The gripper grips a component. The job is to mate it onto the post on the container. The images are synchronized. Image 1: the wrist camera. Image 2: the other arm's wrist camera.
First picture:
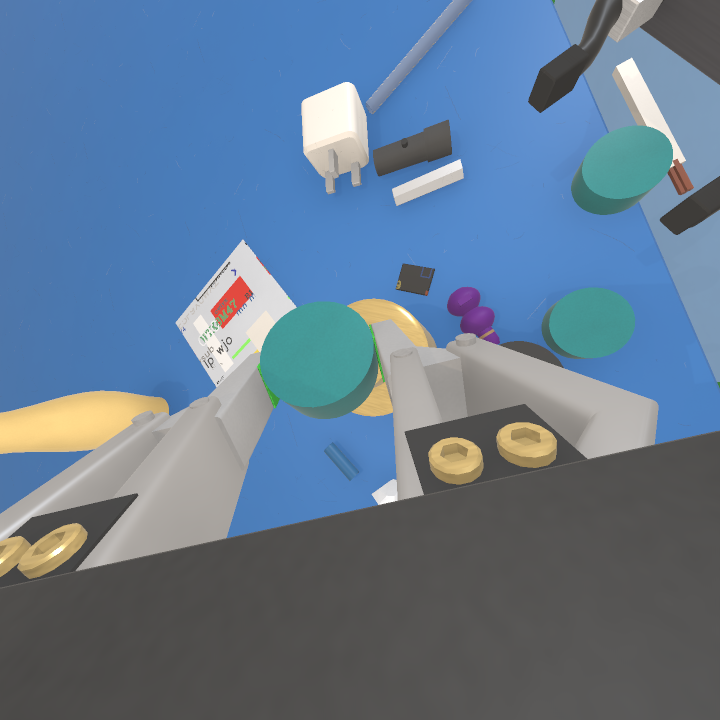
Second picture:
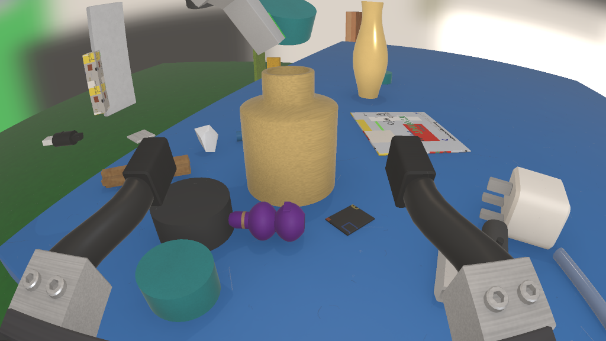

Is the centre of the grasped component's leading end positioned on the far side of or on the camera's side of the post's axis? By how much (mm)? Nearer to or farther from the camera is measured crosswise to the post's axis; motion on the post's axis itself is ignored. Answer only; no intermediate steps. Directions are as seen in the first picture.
far side, 0.6 mm
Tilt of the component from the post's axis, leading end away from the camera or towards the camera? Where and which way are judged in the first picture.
away
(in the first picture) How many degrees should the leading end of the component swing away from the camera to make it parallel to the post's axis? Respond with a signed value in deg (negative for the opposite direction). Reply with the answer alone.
-10
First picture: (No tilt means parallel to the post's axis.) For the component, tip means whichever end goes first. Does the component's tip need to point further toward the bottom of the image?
No
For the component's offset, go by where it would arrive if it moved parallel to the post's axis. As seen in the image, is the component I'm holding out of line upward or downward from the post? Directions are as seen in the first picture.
downward
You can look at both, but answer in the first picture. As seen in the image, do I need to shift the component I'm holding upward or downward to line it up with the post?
upward
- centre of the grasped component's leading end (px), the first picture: (328, 369)
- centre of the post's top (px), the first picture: (353, 355)
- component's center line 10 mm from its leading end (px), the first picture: (321, 359)
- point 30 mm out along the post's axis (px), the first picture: (325, 352)
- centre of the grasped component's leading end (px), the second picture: (280, 30)
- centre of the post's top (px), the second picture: (287, 70)
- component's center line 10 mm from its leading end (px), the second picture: (282, 16)
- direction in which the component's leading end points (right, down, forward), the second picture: [-0.20, 0.61, 0.76]
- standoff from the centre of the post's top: 25.7 mm
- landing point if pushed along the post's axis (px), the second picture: (281, 69)
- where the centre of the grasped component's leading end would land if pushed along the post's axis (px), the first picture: (352, 369)
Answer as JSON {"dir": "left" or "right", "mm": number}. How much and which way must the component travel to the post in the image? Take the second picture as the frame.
{"dir": "right", "mm": 4.4}
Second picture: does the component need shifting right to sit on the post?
yes
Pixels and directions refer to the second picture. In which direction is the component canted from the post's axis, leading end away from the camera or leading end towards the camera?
away
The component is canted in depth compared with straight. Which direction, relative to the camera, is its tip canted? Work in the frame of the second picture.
Away from the camera
